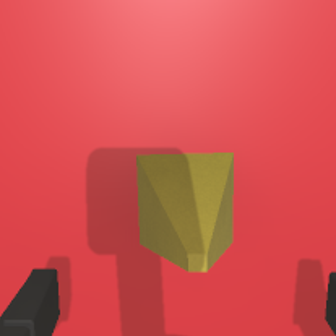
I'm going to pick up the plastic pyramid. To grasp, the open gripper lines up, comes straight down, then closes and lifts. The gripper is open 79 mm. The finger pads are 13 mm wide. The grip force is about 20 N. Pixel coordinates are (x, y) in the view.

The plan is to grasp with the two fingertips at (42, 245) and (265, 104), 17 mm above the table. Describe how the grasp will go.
It slips out as the fingers close.
